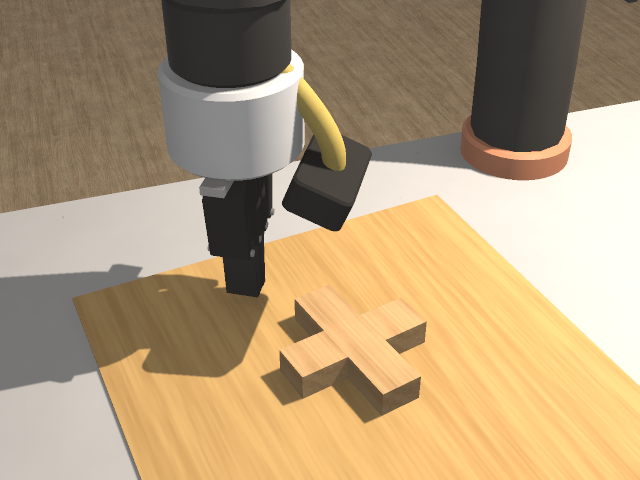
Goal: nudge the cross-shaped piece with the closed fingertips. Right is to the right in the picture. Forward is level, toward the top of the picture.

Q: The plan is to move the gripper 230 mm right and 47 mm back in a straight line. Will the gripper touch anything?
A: Yes.
